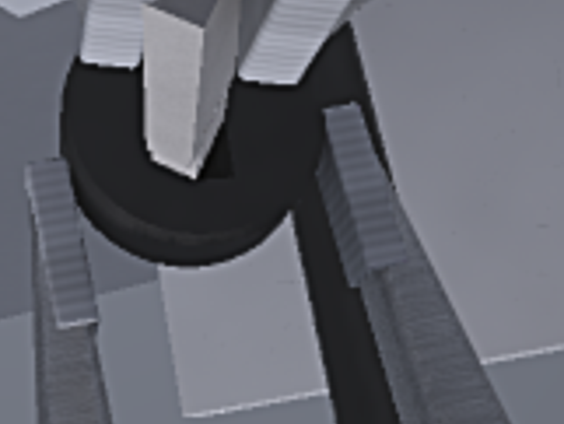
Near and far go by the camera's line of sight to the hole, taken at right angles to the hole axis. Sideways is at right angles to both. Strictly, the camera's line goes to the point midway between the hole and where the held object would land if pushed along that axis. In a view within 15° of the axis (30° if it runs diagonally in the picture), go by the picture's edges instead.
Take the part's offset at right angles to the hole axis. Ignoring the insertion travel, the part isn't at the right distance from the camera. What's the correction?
Move it farther from the camera.

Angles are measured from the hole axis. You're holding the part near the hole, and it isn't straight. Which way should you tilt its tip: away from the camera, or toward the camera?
toward

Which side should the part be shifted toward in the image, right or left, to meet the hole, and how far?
Right, 3 mm

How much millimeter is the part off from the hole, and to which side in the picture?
3 mm to the left

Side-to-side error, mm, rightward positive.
-3 mm

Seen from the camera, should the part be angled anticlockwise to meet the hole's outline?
Yes

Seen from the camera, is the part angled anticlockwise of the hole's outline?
No

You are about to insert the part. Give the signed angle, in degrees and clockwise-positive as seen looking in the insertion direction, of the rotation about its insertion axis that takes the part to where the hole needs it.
-32°

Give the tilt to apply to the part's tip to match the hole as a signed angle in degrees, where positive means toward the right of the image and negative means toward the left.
-4°

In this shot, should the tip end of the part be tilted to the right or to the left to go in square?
It should be tilted to the left.

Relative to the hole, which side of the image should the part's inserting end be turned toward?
Left
